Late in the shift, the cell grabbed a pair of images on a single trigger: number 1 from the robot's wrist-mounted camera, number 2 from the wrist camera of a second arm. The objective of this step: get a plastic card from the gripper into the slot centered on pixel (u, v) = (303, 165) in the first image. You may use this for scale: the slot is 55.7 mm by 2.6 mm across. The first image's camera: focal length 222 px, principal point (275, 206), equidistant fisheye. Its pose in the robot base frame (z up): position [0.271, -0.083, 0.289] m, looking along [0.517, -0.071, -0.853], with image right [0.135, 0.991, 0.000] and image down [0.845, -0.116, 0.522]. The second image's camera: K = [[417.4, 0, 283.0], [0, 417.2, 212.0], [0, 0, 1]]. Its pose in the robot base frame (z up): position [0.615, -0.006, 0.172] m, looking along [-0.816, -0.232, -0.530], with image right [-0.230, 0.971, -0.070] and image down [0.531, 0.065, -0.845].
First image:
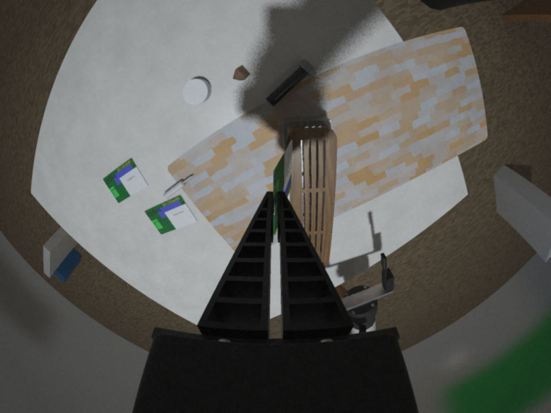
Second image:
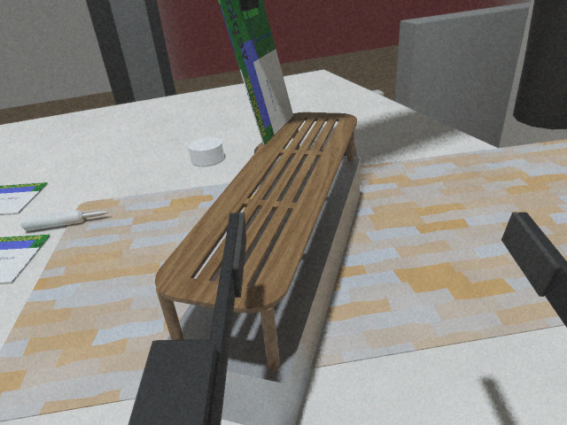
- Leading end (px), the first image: (291, 164)
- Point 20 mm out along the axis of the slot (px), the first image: (305, 172)
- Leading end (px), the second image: (279, 129)
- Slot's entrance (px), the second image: (296, 132)
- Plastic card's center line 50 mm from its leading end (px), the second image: (258, 54)
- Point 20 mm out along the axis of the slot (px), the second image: (294, 102)
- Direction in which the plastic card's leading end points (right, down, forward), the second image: [0.26, 0.85, 0.45]
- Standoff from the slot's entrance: 0 mm
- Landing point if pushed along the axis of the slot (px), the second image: (279, 130)
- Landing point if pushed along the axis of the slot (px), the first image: (291, 164)
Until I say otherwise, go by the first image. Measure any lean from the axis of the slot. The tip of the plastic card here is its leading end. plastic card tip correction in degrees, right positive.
-12
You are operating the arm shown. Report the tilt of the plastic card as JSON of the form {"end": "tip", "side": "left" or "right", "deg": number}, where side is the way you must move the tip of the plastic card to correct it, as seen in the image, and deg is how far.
{"end": "tip", "side": "left", "deg": 12}
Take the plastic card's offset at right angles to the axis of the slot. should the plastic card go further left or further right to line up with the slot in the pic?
further right
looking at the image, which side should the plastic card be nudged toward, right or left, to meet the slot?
right
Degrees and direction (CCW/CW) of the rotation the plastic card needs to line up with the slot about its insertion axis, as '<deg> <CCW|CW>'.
4 CCW
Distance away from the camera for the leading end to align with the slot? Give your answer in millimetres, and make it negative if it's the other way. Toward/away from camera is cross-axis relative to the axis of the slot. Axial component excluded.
5
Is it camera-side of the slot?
Yes.
